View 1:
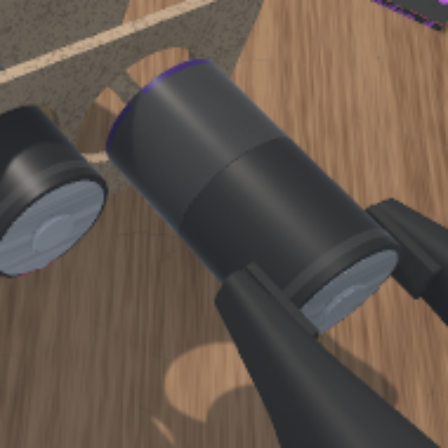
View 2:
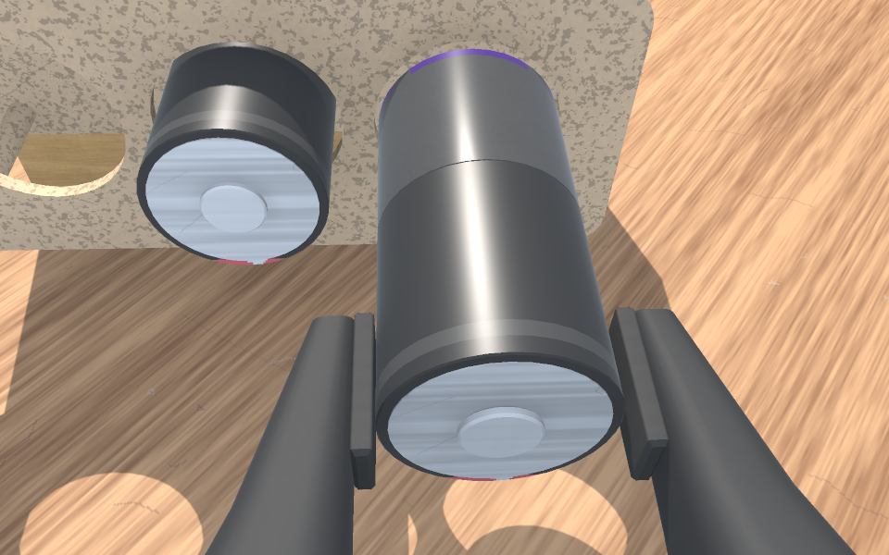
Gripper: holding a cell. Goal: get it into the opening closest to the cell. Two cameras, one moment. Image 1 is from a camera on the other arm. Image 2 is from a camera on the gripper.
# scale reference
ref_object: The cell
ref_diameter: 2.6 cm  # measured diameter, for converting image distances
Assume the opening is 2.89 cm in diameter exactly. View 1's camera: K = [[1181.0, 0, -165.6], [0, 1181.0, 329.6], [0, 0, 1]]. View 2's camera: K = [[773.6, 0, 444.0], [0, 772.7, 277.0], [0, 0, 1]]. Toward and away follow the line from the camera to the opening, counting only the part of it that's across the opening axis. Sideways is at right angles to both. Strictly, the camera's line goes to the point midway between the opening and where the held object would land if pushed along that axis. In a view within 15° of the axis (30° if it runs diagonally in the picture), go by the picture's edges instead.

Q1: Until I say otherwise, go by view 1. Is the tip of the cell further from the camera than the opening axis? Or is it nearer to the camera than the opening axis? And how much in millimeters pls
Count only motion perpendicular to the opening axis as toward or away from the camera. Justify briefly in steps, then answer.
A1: View 1: tip at [160, 112], opening at [136, 107]
View 2: tip at [467, 124], opening at [466, 122]
Let g be the gap along the axis, d the offset away from view 1's camera, and s the offset to the right in view 1
s ≈ 2.6 mm
In view 1 it looks 3.9 mm out along the axis: 0.89 g + 0.46 d = 3.9
In view 2 it looks 0.1 mm across the axis (right is positive): 0.55 d + 0.84 s = 0.1
Solving: g = 6.3 mm, d = -3.8 mm
So: nearer, 3.8 mm
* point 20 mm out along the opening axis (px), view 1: [200, 174]
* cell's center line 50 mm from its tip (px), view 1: [340, 299]
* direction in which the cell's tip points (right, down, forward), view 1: [-0.49, -0.73, 0.47]
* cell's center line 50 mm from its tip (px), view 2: [500, 427]
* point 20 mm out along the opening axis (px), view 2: [476, 212]
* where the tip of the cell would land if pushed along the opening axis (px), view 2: [464, 98]
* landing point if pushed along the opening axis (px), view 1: [140, 91]
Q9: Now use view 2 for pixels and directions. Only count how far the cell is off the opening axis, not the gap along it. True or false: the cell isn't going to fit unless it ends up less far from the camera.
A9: False
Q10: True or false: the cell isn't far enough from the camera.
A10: True
